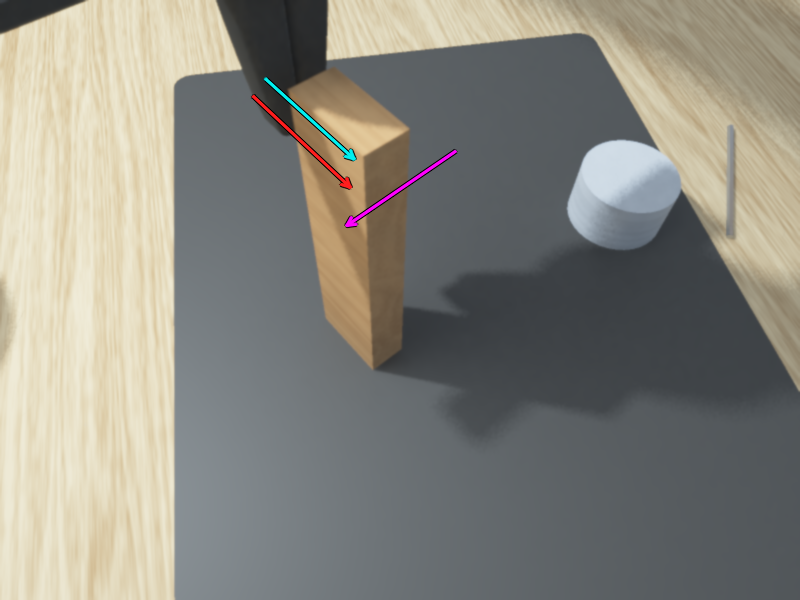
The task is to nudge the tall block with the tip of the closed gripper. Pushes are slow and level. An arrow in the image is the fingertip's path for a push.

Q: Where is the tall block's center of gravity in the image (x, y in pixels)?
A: [357, 247]
